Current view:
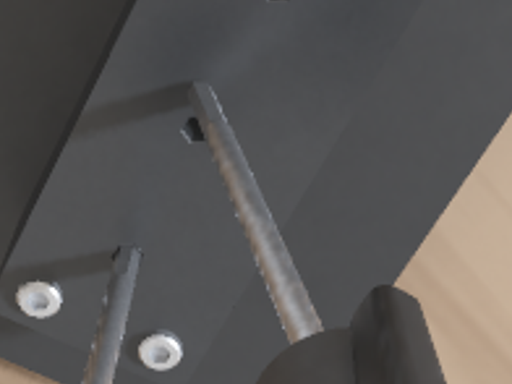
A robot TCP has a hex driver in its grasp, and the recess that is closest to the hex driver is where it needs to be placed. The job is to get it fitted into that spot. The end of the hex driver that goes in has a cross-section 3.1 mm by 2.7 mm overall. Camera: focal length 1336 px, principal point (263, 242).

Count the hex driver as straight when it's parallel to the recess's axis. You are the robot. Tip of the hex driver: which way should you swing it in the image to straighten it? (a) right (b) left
a

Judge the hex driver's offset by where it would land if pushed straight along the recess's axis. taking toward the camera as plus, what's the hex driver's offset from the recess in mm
+5.1 mm

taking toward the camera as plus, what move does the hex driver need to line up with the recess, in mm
-5.1 mm
